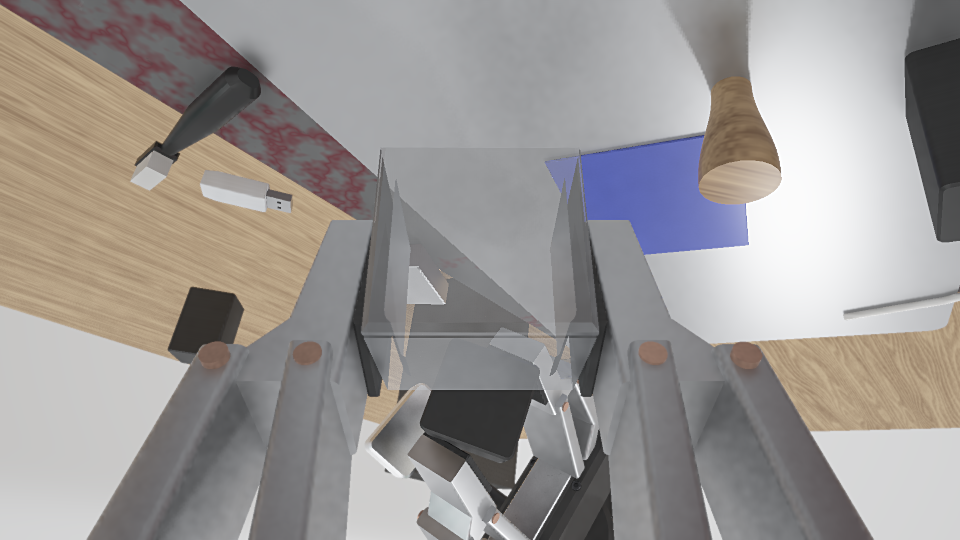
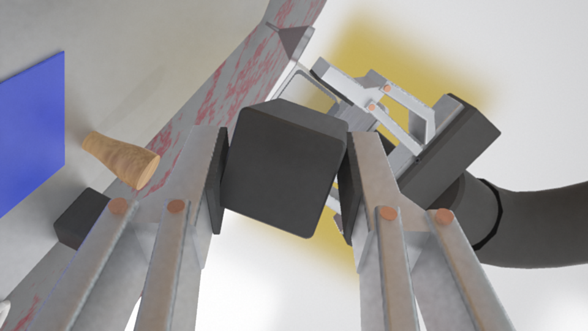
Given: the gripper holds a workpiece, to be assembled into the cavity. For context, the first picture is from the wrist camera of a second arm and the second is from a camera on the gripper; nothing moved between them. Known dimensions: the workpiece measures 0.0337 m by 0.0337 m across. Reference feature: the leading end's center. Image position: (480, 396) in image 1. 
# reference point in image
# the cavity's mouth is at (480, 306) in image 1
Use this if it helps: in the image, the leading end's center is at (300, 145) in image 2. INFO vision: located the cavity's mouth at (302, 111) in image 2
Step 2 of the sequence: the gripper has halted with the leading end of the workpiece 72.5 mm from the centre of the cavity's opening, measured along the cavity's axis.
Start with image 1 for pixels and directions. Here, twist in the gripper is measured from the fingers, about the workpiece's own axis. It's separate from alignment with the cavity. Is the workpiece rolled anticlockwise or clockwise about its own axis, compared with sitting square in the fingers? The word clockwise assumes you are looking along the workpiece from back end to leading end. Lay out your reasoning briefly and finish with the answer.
Across its leading end, its midline runs from (437, 381) to (525, 412)
Square in the fingers, that would run from (443, 369) to (519, 424)
So it's rolled about 16° clockwise
Answer: clockwise

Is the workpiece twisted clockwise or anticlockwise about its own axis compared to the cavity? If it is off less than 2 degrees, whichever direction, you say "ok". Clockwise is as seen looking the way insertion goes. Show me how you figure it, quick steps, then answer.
Across its leading end, its midline runs from (437, 381) to (525, 412)
Matched to the cavity, that would run from (434, 396) to (527, 396)
So it's rolled about 19° anticlockwise
Answer: anticlockwise

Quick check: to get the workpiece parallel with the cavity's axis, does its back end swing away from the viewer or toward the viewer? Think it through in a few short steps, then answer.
Leading end at (480, 396)
50 mm back along its center line: (479, 411)
If it were straight, that would be at (480, 431)
The difference has a component of 19.6 px away from the viewer
At about 2.38 px/mm, that's 19.6 / 2.38 = 8.2 mm
Its back end leans asin(8.2 / 50) = 9° that way, so its leading end points toward the viewer
Answer: toward

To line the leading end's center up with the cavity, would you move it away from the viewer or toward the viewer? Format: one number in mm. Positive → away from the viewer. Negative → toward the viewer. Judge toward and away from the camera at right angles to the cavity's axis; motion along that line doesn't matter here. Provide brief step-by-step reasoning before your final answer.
Leading end at (480, 396), cavity at (480, 306)
Gap along the axis ≈ 72.5 mm
Pushed straight in, it lands at (481, 306)
Its miss has a component of 0.4 px toward the viewer
Scale that way ≈ 3.86 px/mm
Offset = 0.4 / 3.86 = 0.1 mm
Answer: 0.1

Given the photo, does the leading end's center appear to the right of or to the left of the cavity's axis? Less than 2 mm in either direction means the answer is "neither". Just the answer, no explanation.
neither

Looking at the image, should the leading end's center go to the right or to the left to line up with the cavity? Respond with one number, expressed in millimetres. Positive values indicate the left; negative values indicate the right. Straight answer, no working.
0.2
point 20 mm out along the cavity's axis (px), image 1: (480, 338)
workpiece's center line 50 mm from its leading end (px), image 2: (277, 175)
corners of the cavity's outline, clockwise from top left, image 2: (297, 71), (341, 106), (307, 148), (264, 116)
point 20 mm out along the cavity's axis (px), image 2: (302, 118)
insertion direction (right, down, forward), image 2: [0.04, -0.35, 0.94]
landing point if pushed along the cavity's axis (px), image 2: (302, 111)

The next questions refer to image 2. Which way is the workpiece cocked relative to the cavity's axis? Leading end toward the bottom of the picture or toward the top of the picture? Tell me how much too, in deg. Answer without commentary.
down, 6 degrees

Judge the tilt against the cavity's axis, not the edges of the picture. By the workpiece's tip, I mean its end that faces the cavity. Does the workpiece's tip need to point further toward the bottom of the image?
No
